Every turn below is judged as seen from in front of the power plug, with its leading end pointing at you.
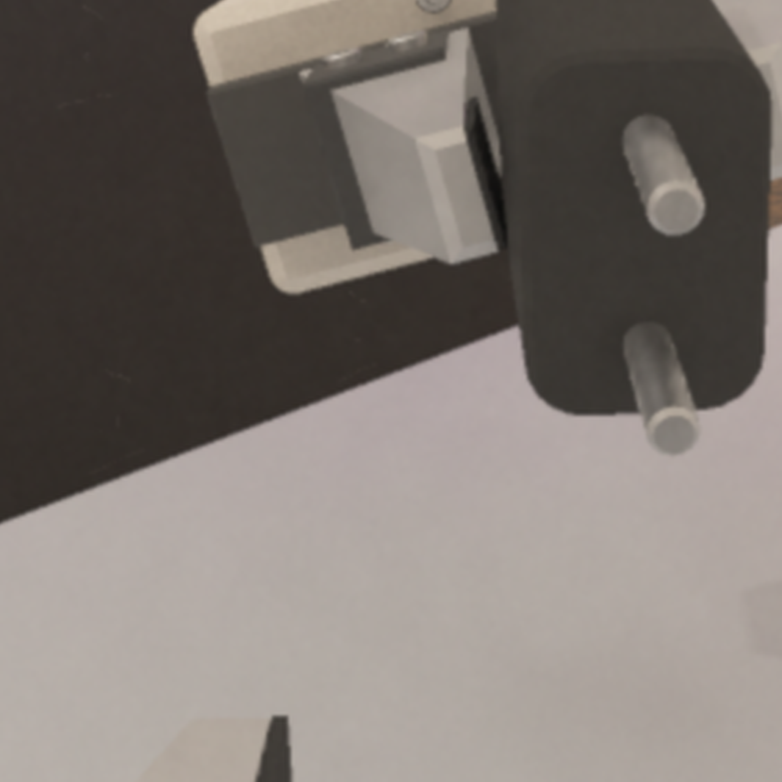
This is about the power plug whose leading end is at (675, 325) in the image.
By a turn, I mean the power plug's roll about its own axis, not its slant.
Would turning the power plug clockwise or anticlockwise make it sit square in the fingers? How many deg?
13.6 deg anticlockwise
